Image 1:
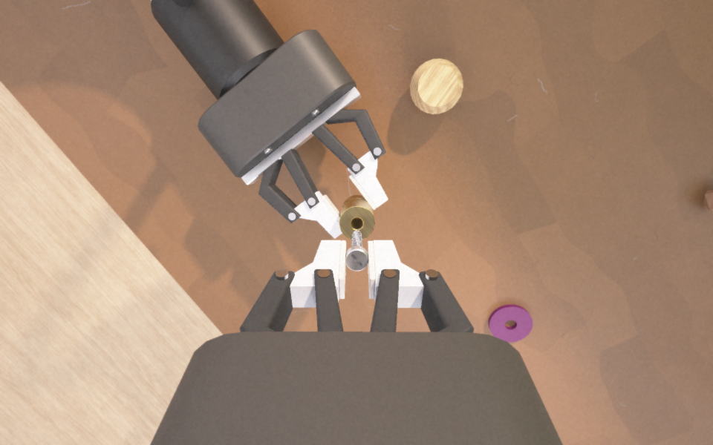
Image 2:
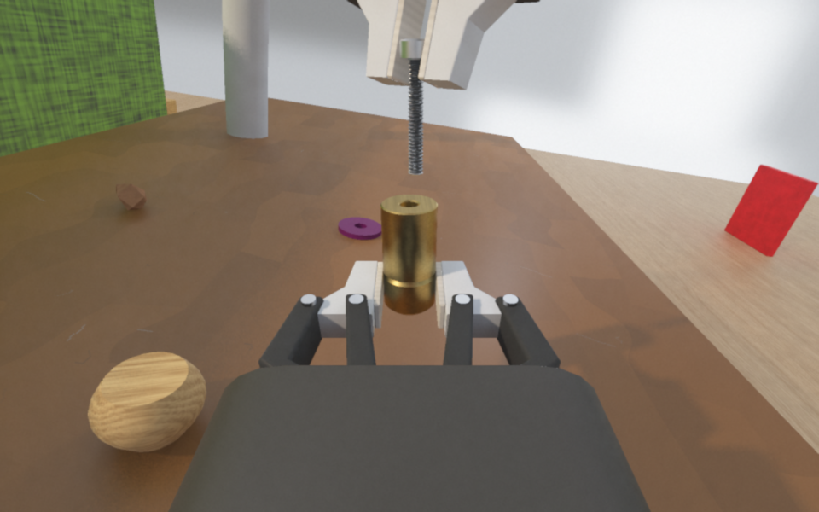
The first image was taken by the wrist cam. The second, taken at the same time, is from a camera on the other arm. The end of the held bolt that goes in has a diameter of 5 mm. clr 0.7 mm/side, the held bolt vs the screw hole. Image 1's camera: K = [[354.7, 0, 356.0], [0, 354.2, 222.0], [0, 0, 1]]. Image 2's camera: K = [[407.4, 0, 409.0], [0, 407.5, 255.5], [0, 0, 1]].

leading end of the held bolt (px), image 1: (356, 234)
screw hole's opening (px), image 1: (357, 223)
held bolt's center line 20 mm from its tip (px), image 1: (356, 246)
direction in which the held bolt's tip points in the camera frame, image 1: [0.00, -0.23, 0.97]
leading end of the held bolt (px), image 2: (415, 173)
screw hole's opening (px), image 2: (409, 203)
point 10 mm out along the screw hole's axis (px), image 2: (408, 174)
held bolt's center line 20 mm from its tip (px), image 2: (415, 109)
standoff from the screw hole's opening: 9.3 mm
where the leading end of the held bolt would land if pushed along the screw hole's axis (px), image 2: (415, 200)
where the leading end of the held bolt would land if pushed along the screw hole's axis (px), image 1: (356, 230)
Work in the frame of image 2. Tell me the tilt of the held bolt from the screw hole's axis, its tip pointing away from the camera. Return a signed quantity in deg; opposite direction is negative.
0.0
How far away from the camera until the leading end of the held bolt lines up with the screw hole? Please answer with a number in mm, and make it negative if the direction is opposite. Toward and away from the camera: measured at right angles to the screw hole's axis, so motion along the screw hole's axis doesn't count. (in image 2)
-2.9
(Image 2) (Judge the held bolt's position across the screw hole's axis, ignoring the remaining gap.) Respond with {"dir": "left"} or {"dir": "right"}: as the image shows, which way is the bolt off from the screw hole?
{"dir": "right"}
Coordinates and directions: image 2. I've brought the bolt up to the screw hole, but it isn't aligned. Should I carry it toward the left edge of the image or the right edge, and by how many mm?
The left edge, 2.2 mm
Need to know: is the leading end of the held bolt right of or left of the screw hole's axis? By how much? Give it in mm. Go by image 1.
0.0 mm
